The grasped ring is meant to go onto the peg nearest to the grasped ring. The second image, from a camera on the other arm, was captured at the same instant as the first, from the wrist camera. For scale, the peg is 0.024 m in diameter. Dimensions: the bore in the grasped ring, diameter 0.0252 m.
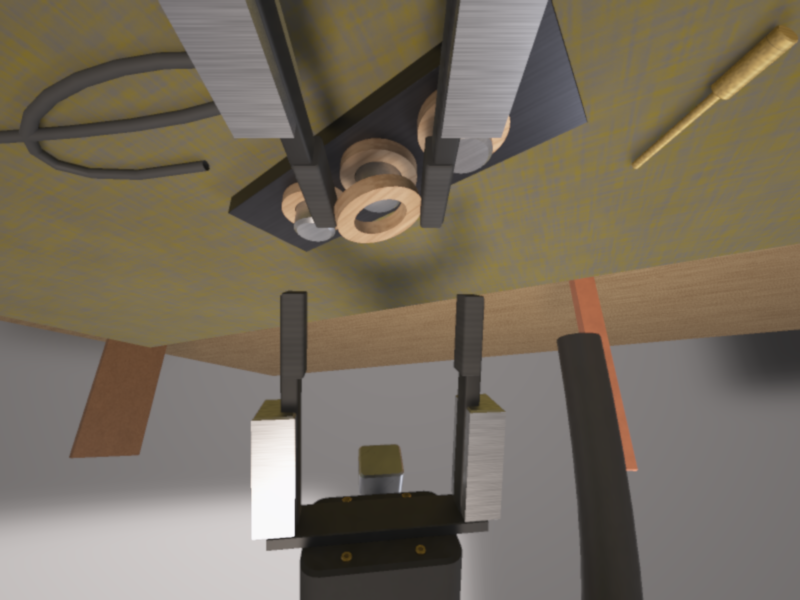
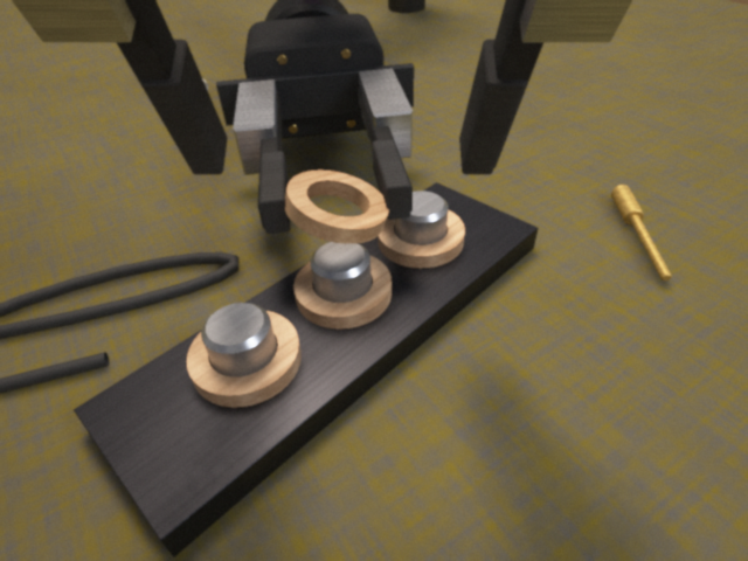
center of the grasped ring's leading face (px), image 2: (335,212)
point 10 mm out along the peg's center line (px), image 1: (377,217)
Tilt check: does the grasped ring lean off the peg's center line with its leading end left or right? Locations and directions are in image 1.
left
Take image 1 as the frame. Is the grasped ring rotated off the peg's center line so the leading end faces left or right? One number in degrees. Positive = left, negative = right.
17
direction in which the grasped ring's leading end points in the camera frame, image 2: [-0.26, 0.74, 0.62]
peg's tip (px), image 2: (339,255)
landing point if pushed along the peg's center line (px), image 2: (337,237)
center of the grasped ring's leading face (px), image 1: (376,205)
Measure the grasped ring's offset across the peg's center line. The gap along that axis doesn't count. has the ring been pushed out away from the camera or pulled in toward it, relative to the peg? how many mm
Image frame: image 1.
pulled in toward the camera, 12.3 mm
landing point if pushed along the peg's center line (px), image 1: (377,184)
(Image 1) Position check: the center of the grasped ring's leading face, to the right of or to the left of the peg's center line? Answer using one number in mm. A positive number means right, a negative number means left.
-0.7
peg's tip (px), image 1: (377,200)
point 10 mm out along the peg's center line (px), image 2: (337,235)
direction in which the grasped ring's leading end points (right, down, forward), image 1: [-0.30, -0.89, 0.34]
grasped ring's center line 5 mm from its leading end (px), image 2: (337,202)
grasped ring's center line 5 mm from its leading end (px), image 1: (379,213)
